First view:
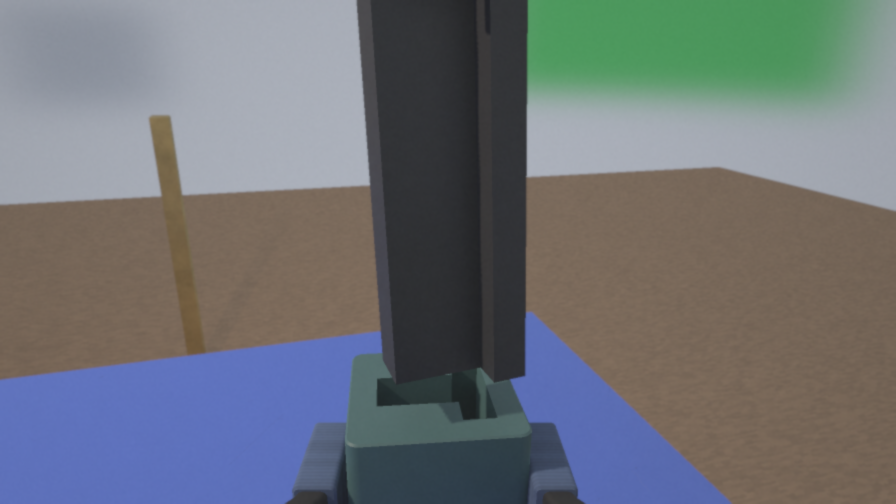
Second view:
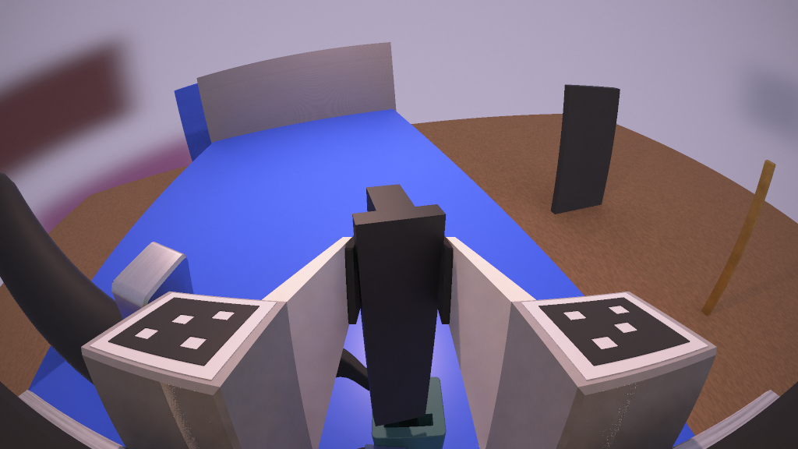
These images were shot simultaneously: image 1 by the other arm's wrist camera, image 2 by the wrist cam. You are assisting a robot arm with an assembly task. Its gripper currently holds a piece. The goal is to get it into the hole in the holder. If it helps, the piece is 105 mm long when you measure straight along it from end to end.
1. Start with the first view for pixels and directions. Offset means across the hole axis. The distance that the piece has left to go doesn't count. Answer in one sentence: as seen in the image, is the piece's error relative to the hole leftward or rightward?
Its error is rightward.
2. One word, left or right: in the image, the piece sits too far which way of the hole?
right
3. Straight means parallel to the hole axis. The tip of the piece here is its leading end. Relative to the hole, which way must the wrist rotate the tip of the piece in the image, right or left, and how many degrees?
Left, 2.3 degrees
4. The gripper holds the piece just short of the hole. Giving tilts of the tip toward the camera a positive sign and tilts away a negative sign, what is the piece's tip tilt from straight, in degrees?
+1.6°
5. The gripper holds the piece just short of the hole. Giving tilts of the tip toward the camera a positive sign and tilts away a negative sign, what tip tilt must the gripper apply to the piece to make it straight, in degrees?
-1.6°
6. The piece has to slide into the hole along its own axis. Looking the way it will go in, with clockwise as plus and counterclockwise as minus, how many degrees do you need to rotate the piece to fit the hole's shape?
+13.1°
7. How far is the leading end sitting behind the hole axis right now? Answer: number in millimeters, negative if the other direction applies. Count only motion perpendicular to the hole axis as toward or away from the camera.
-6.1
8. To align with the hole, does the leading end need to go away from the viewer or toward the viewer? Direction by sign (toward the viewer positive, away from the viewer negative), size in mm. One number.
-6.1
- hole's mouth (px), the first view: (432, 388)
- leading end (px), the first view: (445, 360)
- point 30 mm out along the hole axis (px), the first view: (431, 260)
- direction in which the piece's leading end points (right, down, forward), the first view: [0.04, 0.96, 0.28]
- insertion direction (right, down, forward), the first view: [0.00, 0.95, 0.30]
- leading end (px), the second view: (394, 401)
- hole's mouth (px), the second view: (407, 406)
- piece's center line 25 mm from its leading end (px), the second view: (394, 372)
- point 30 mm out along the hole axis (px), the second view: (407, 376)
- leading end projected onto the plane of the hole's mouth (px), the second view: (395, 410)
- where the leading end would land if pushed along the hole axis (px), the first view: (445, 404)
